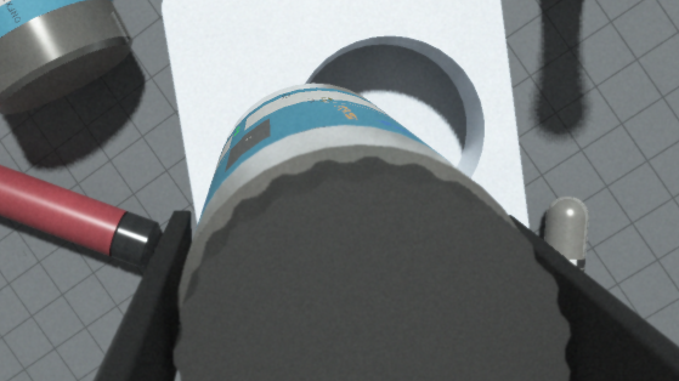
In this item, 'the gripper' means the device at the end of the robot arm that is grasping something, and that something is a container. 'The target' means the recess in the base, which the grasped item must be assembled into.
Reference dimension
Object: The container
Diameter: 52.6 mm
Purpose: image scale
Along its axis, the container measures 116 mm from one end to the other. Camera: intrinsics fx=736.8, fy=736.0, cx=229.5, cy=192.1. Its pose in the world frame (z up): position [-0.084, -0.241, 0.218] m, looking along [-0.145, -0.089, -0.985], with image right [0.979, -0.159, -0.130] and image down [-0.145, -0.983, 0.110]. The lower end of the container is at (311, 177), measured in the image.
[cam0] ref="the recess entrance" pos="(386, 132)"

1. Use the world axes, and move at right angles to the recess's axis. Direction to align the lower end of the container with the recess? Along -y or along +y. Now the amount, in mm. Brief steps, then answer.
Move right ≈ 22.3 mm, along [0.99, -0.16, 0.00]
Move down in the image ≈ -11.8 mm, along [-0.16, -0.99, 0.00]
y: 22.3 × -0.16 + -11.8 × -0.99 = 8.1 mm
Answer: +y, 8.1 mm
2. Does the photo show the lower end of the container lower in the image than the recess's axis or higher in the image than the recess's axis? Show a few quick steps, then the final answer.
Leading end at (311, 177), recess at (386, 132)
Gap along the axis ≈ 28.1 mm
Pushed straight in, it lands at (313, 169)
Its miss has a component of 37.5 px down in the image
Scale that way ≈ 3.18 px/mm
Offset = 37.5 / 3.18 = 11.8 mm
Answer: Lower
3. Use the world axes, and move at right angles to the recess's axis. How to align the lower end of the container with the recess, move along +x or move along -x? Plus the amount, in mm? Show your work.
Move right ≈ 22.3 mm, along [0.99, -0.16, 0.00]
Move down in the image ≈ -11.8 mm, along [-0.16, -0.99, 0.00]
x: 22.3 × 0.99 + -11.8 × -0.16 = 24.0 mm
Answer: +x, 24.0 mm
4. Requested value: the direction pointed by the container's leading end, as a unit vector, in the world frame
[-0.06, 0.13, -0.99]
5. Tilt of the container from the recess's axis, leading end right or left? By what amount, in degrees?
Left, 5°
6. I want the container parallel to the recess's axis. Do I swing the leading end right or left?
Right
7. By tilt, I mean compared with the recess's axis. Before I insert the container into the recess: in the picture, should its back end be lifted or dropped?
Lifted
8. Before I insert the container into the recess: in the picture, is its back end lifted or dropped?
Dropped
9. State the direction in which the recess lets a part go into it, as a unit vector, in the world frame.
[0.00, 0.00, -1.00]
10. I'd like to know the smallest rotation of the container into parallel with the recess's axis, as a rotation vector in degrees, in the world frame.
[-8, -4, 0]
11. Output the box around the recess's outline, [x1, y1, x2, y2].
[291, 35, 484, 226]
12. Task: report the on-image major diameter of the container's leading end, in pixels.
174 px
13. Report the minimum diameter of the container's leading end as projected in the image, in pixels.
168 px
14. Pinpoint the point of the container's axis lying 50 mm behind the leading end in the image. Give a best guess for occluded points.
(326, 225)
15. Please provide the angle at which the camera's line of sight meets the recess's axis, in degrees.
5°
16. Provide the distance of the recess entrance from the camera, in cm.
23.5 cm
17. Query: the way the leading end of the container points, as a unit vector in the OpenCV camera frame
[0.04, -0.23, 0.97]
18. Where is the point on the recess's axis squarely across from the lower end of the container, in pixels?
(394, 135)
